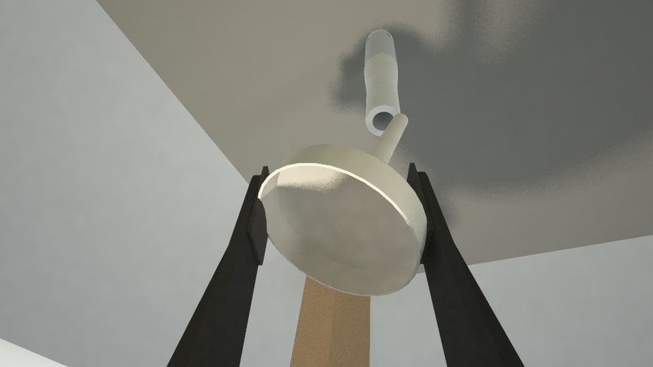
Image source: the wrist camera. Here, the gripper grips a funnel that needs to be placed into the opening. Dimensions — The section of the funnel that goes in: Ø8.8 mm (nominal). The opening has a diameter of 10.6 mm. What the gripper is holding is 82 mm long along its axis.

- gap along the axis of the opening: 3 mm
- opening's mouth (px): (383, 121)
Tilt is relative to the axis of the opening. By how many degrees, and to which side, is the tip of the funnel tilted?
17.2° to the right
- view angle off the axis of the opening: 29.9°
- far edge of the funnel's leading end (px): (400, 127)
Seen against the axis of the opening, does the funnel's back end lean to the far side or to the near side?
near side
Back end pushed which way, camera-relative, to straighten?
Away from the camera.
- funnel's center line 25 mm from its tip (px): (386, 145)
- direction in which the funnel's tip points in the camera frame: [0.42, -0.56, 0.72]
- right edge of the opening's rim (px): (394, 120)
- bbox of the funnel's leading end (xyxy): [393, 113, 408, 127]
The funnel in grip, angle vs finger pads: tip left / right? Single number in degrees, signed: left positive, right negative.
-23.5
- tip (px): (400, 120)
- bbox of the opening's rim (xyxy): [372, 111, 394, 130]
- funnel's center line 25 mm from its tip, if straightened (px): (404, 150)
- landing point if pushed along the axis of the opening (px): (400, 117)
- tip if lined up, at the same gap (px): (383, 124)
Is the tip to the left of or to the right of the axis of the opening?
right
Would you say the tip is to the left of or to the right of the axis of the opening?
right
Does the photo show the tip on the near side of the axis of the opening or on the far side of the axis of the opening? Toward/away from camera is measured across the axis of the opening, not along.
near side
